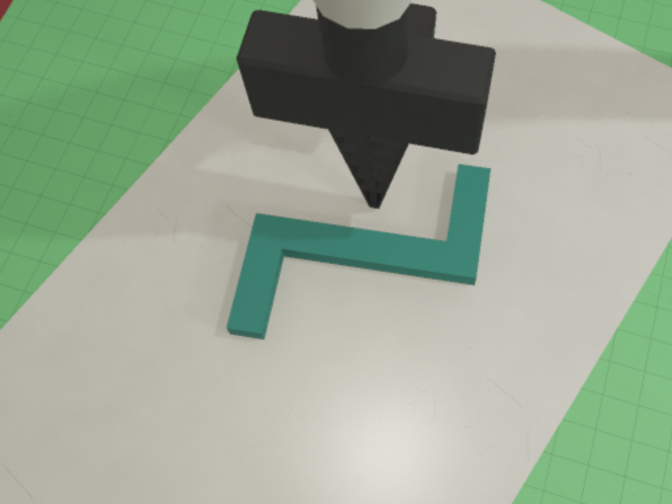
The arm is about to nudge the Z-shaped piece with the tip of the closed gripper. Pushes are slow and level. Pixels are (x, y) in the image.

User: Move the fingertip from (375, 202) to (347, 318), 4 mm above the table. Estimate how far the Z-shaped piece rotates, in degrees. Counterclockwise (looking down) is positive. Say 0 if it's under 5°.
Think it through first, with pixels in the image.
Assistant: In the image, it goes mostly down.
The center of mass is at (364, 248).
The push's line passes through the center of mass.
Pushing down, through the center of mass, slides it with almost no turn.
Answer: 0
